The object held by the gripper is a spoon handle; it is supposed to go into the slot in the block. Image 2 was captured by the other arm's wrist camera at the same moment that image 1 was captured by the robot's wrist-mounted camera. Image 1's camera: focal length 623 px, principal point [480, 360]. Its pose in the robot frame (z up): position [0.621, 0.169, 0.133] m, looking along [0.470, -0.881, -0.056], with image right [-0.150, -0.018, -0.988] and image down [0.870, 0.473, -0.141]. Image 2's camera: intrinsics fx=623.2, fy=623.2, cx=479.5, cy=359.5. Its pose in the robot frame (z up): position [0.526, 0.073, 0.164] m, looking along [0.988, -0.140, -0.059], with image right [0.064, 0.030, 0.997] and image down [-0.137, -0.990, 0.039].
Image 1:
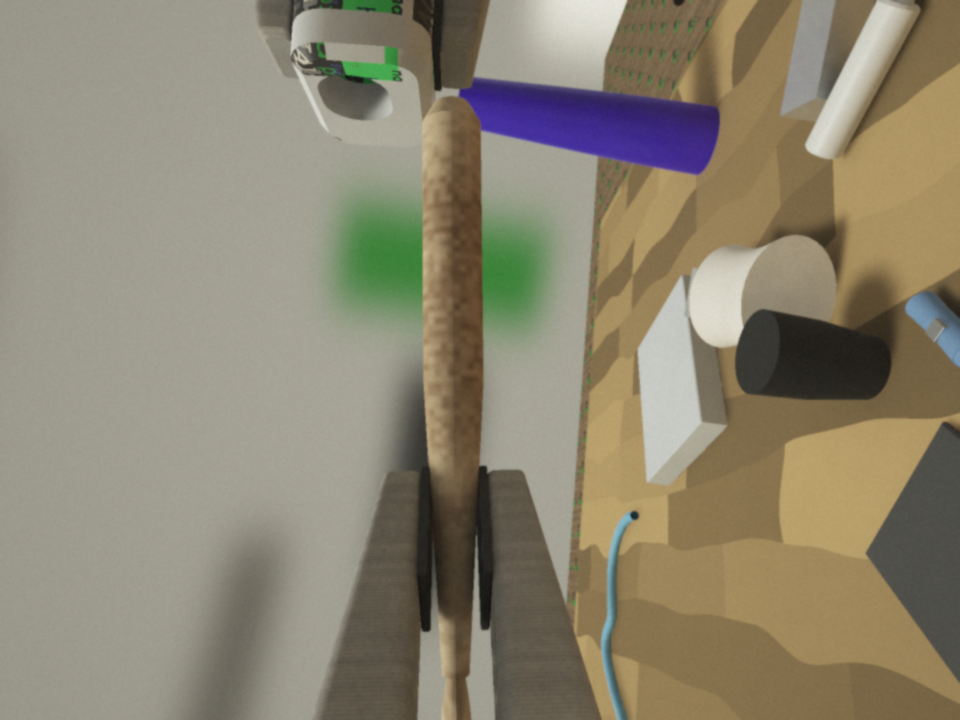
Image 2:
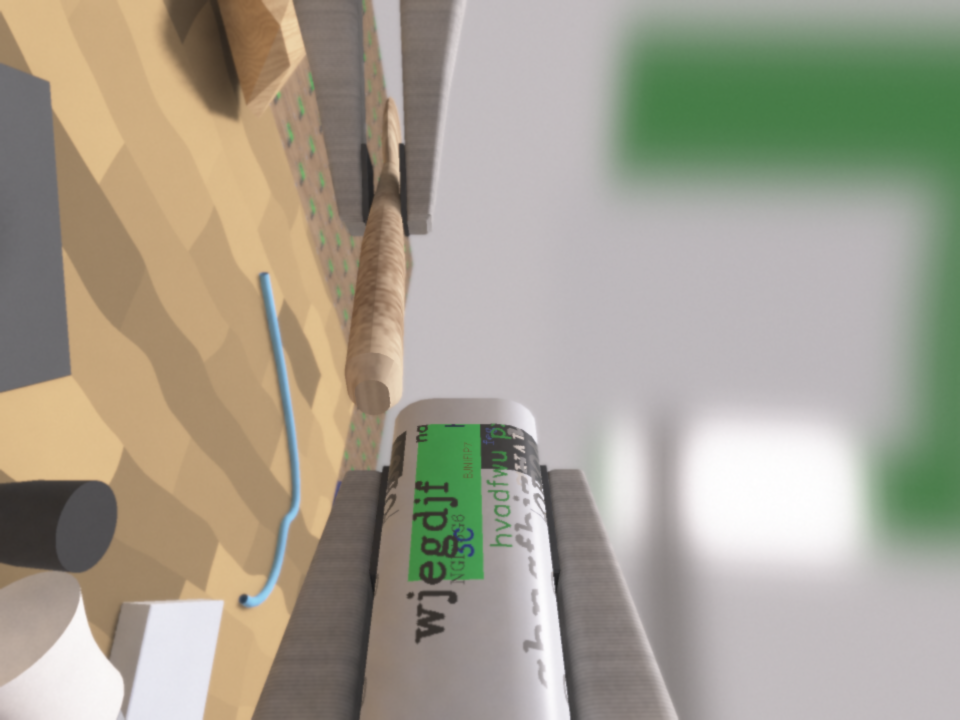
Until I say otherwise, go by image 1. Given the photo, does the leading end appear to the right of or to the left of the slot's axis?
Right

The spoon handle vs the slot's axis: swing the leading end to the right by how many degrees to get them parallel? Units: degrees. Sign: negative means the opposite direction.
3

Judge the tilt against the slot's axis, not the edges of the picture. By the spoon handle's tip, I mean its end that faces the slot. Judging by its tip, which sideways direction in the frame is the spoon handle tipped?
Left

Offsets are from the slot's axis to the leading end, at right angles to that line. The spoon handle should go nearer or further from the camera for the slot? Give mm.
Further, 10.9 mm.

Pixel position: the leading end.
[451, 108]

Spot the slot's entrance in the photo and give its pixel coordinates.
[355, 99]

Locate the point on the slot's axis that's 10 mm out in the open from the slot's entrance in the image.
[352, 149]

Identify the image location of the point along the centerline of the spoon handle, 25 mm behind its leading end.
[452, 246]

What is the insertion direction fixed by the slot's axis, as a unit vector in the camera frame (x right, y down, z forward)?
[0.05, -1.00, 0.07]

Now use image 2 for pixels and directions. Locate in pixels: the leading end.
[372, 398]

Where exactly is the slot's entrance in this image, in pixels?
[475, 450]

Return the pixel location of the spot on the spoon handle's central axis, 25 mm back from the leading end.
[379, 315]

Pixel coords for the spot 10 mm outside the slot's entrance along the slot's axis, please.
[475, 412]

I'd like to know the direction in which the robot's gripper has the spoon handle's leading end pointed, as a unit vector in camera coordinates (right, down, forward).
[0.08, 0.65, -0.76]

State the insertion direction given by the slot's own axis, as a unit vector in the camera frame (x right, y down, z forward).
[0.02, 0.65, -0.76]

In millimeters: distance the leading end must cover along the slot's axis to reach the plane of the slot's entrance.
4.8 mm

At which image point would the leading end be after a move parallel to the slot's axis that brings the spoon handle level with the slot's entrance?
[369, 417]

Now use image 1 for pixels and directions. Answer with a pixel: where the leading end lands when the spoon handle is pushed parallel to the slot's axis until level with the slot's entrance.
[452, 82]

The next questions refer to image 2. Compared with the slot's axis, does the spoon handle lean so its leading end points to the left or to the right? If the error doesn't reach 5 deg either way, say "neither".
neither

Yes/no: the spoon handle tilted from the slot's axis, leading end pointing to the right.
Yes
